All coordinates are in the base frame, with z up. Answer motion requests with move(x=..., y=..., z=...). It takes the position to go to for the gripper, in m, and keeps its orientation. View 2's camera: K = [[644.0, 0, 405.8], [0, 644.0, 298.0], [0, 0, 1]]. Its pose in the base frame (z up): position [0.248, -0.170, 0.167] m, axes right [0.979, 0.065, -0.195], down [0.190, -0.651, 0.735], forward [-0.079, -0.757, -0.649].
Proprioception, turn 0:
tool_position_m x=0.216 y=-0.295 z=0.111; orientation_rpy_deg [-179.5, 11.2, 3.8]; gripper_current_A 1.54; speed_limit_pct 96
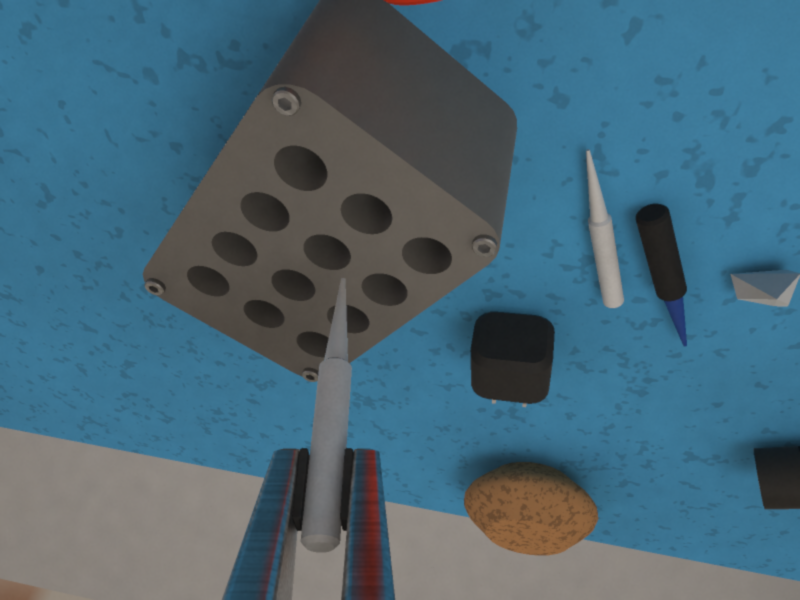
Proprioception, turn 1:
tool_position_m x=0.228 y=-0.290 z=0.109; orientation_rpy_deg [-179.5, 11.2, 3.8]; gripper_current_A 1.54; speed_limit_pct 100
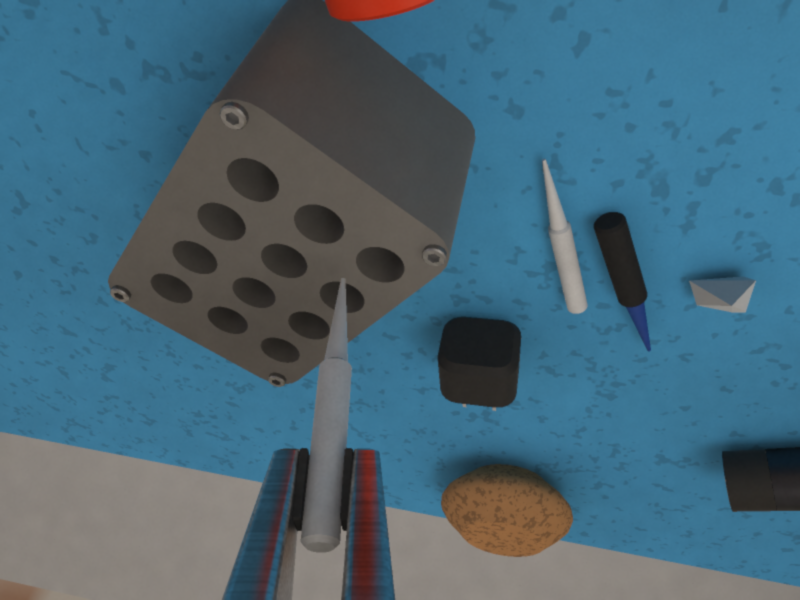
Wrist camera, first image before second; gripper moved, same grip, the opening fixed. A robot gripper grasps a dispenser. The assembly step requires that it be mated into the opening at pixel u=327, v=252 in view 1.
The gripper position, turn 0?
x=0.216 y=-0.295 z=0.111
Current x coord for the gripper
0.228
